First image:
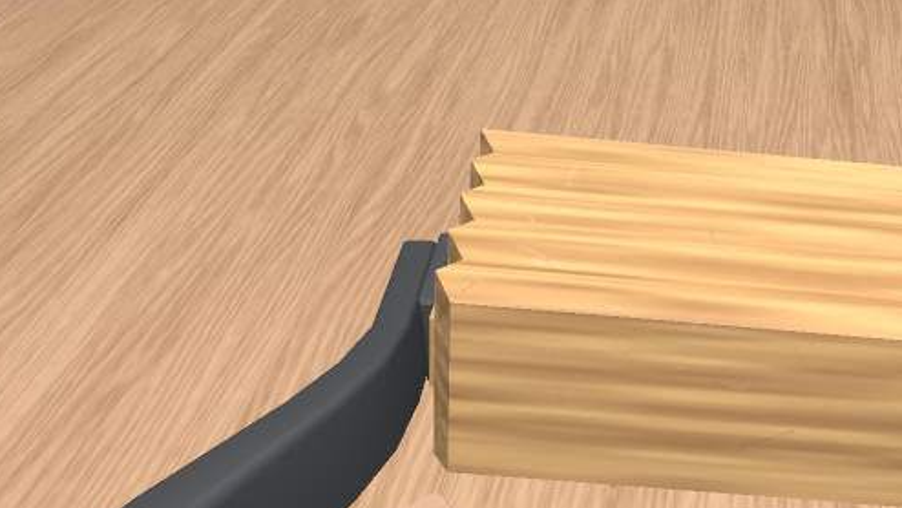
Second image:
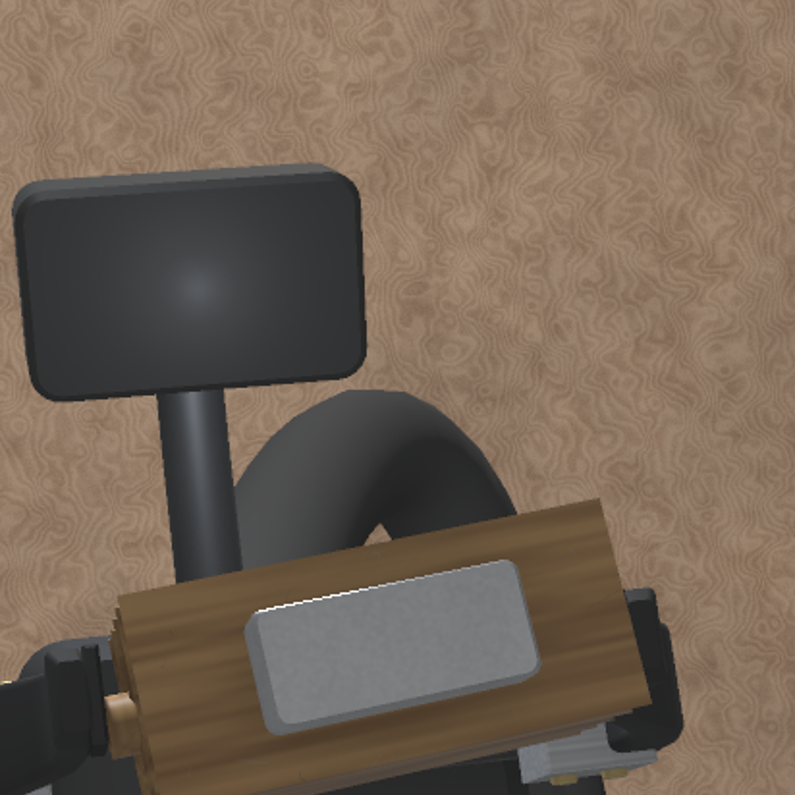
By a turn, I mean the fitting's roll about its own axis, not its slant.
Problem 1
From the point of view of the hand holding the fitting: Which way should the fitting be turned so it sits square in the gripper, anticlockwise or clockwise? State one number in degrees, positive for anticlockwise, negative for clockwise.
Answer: 6
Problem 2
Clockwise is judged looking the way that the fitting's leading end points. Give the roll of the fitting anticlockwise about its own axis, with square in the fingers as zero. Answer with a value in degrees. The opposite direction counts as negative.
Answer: -6
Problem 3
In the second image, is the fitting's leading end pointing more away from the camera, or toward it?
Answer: Toward
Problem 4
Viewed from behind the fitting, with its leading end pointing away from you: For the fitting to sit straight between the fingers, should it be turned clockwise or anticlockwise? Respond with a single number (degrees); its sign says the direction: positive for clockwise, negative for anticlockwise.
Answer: -6
